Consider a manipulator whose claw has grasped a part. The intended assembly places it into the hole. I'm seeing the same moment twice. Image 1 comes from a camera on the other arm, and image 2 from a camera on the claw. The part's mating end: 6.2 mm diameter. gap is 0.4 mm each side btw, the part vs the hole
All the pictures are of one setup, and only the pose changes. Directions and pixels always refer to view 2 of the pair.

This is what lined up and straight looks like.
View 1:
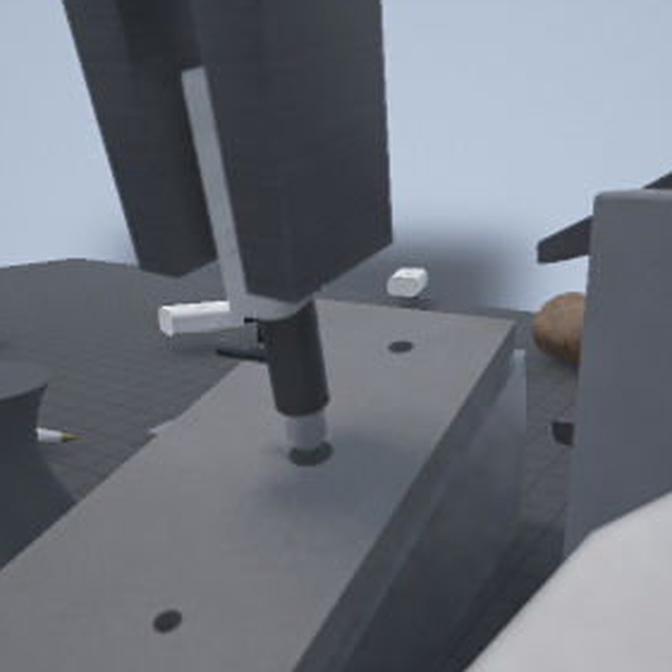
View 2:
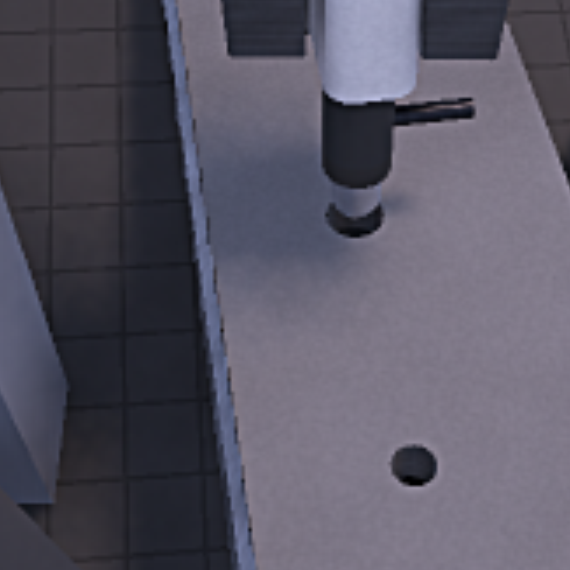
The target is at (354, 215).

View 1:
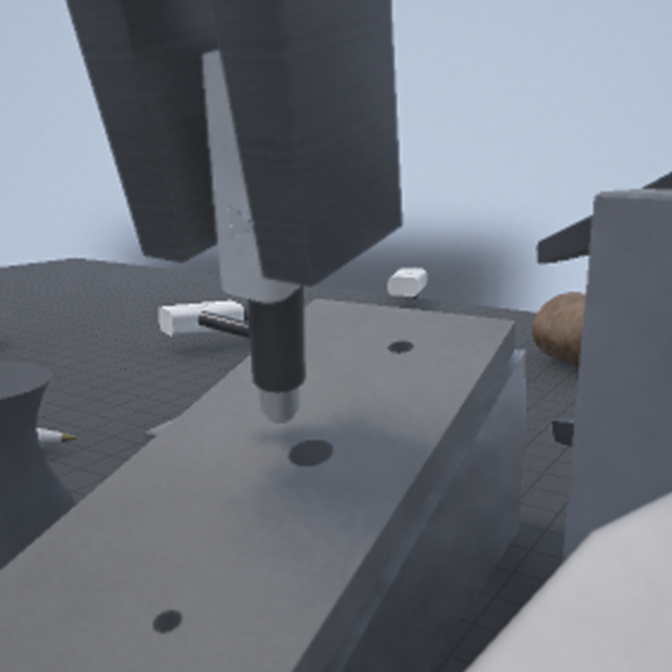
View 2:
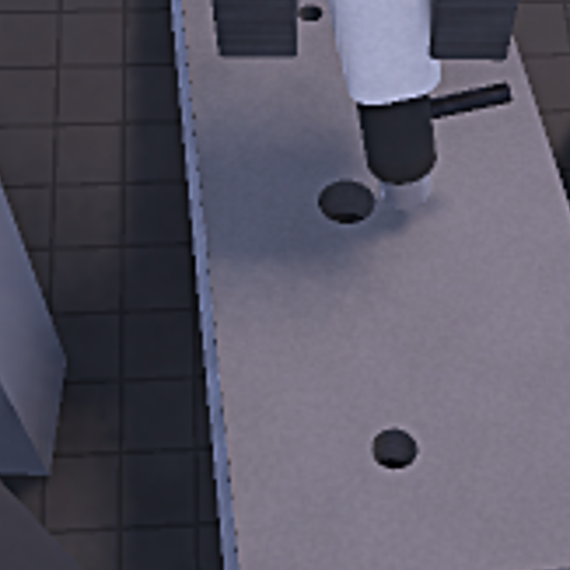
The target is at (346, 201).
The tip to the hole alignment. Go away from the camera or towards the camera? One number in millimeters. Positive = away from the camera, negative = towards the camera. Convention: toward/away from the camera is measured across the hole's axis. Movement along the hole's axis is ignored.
1.9
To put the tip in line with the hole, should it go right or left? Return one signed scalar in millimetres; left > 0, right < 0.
7.5
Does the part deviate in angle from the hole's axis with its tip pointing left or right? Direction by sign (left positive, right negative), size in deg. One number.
-8.5
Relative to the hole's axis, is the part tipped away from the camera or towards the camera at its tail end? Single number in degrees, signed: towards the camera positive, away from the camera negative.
1.0
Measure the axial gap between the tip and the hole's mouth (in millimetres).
3.6

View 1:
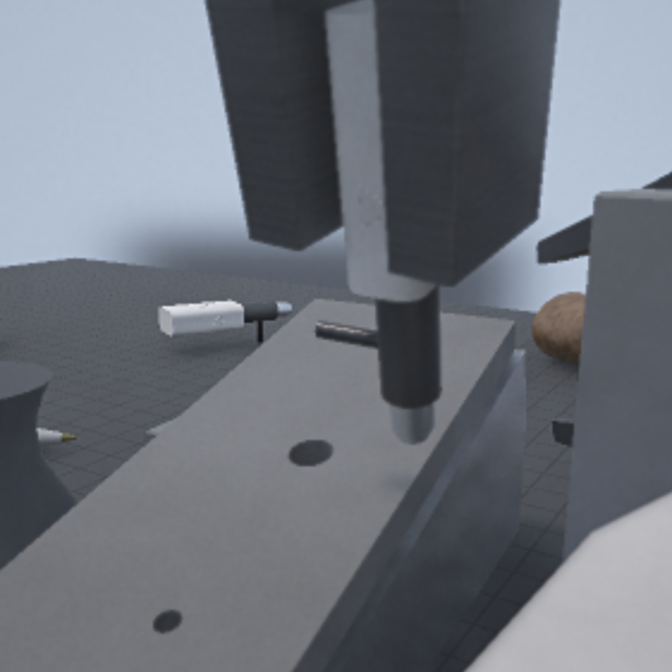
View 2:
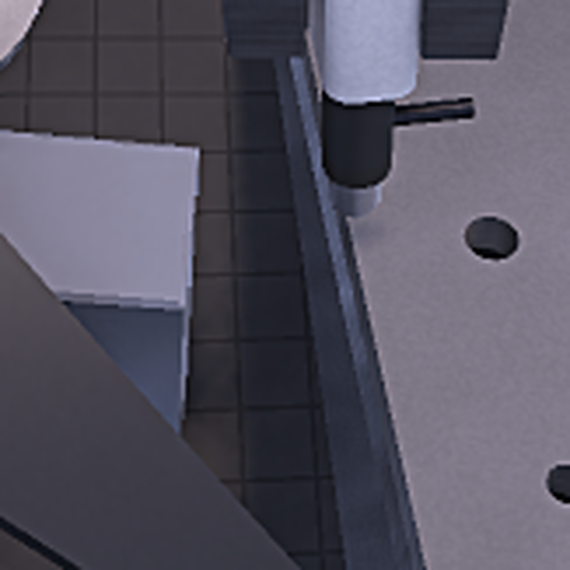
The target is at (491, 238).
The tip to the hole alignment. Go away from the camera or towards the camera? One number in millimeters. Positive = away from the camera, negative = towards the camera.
5.3
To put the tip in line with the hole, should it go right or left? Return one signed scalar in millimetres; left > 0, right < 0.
-17.5
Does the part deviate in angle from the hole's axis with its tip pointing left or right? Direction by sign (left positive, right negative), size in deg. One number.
-3.3
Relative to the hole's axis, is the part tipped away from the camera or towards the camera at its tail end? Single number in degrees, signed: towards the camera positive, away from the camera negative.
-0.2
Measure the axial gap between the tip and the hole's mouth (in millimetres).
7.8

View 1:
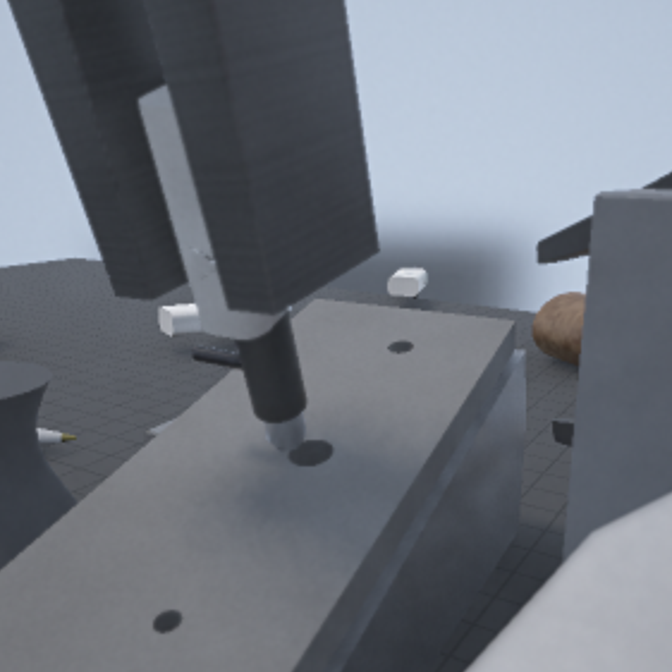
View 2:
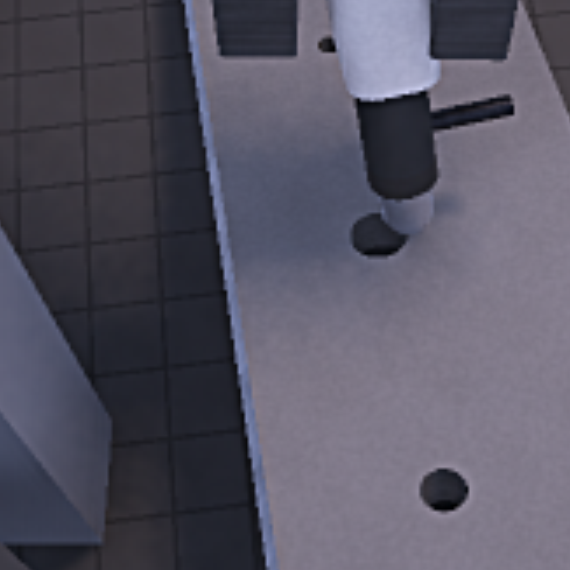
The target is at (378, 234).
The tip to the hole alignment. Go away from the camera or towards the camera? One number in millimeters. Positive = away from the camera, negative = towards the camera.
-0.5
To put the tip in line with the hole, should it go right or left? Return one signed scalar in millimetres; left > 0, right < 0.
3.8
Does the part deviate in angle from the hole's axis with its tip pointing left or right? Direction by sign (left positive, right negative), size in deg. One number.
-3.0
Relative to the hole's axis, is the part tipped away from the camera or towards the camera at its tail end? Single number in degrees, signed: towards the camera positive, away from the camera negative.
-6.1
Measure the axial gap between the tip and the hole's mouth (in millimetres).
1.3

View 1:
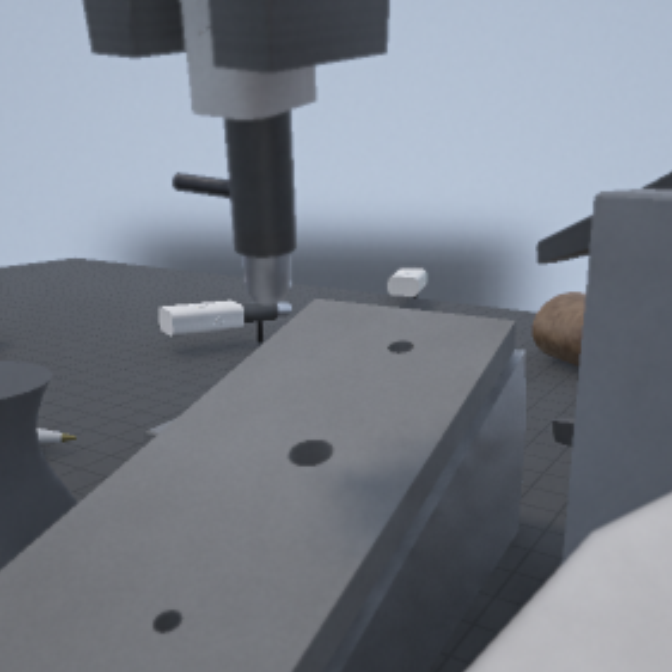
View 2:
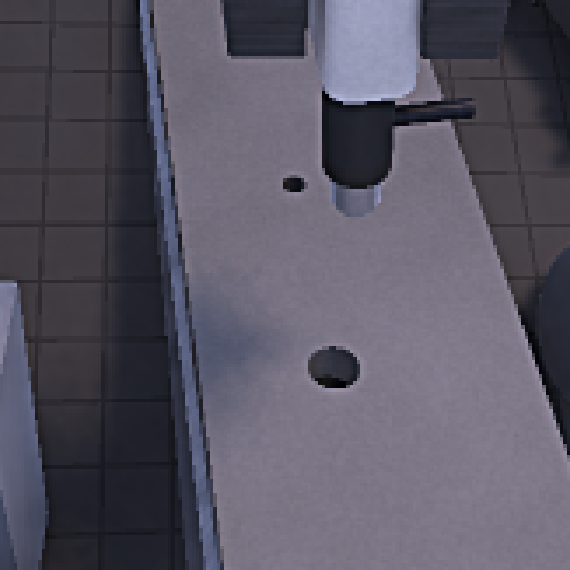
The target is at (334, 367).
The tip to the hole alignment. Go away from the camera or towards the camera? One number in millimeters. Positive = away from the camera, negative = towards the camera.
-2.9
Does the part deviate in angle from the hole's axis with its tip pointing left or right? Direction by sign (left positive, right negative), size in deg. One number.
-3.7
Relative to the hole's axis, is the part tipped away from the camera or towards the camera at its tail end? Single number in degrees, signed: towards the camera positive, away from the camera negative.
4.6
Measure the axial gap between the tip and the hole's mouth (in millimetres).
27.7

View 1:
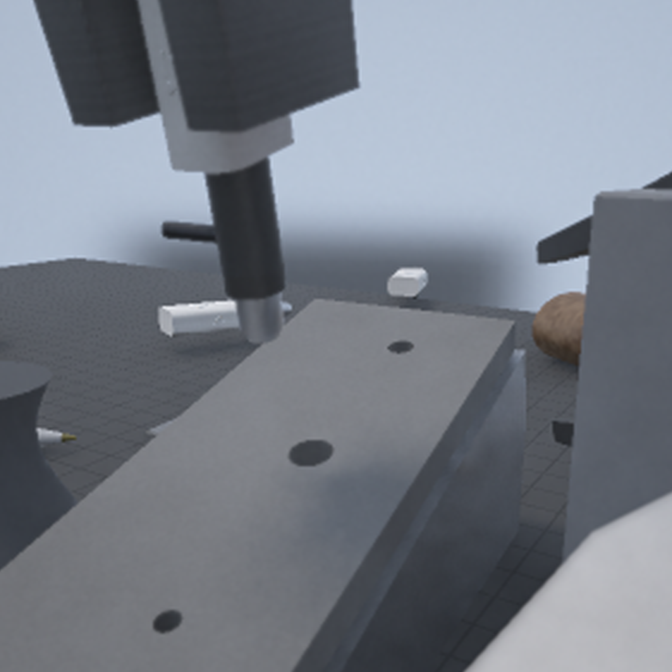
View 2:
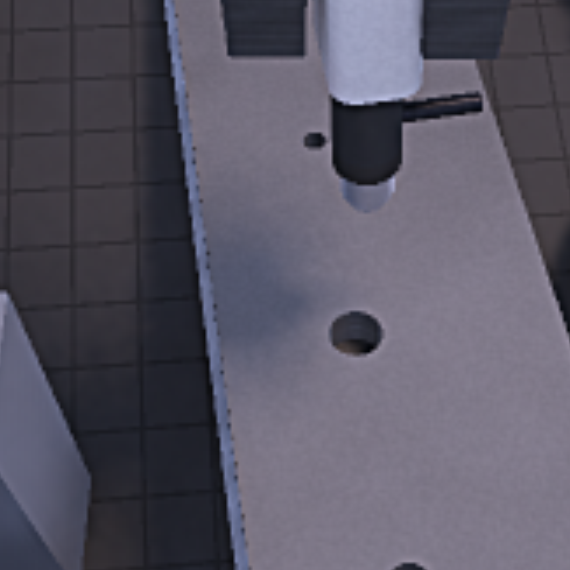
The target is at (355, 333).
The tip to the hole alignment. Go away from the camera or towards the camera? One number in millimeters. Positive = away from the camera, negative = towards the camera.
-4.2
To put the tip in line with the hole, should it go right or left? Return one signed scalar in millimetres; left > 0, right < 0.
1.1
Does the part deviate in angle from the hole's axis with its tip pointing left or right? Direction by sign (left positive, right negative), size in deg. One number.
-1.0
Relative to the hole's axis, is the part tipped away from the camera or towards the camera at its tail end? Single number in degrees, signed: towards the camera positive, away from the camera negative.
0.9
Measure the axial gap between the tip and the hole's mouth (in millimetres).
22.3
